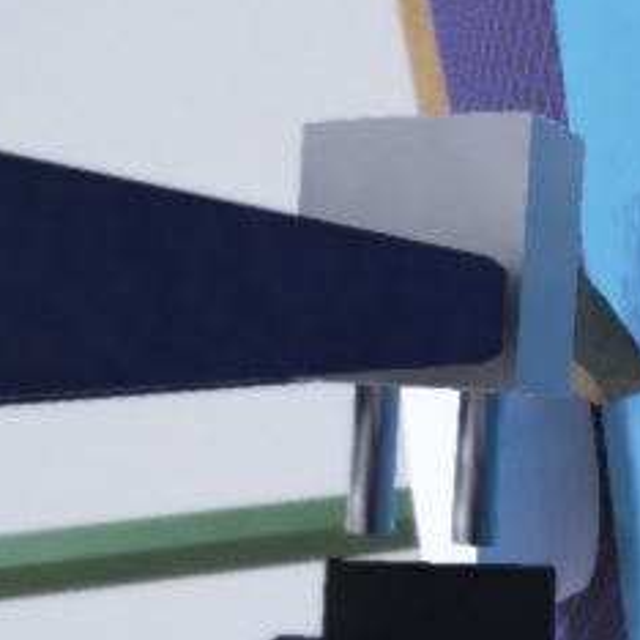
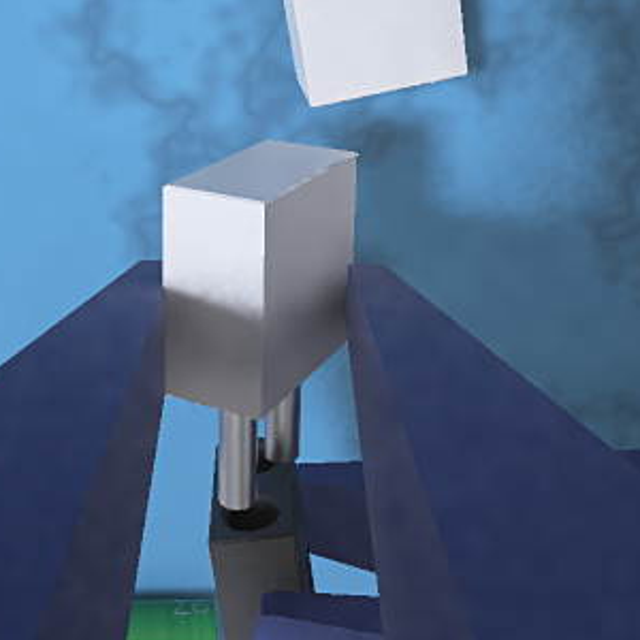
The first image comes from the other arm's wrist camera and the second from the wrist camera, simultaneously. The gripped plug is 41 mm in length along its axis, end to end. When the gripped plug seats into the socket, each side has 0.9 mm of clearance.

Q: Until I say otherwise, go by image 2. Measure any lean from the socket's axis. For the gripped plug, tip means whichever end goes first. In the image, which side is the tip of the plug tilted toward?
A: Left
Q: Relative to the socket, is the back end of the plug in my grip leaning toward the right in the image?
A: Yes
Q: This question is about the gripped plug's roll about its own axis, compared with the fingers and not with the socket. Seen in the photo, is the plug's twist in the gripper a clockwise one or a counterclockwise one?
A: It's a clockwise twist.
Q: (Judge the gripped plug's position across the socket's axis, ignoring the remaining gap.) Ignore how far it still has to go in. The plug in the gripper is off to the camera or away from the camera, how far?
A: To the camera, 2.2 mm.
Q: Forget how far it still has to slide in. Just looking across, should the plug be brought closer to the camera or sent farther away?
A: farther away
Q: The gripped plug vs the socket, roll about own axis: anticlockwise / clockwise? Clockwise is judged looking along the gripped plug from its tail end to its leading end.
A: clockwise
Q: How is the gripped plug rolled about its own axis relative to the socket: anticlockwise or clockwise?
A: clockwise
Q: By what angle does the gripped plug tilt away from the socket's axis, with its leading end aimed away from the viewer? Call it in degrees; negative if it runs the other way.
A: -1
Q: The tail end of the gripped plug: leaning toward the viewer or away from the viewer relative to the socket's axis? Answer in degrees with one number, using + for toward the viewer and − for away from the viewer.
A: -1
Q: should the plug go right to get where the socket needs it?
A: no
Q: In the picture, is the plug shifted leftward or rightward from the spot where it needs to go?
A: It's shifted rightward.
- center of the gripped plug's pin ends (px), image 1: (420,538)
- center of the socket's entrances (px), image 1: (440,563)
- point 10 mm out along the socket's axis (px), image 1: (443,465)
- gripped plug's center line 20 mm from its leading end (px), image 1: (432,339)
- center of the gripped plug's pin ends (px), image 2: (260,475)
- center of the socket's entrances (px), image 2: (252,483)
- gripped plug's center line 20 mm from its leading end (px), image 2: (263,329)
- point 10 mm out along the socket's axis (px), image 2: (241,415)
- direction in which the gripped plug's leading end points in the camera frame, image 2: [-0.02, 0.98, 0.21]
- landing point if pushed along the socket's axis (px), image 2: (263,491)
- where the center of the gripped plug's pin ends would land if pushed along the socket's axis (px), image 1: (419,562)
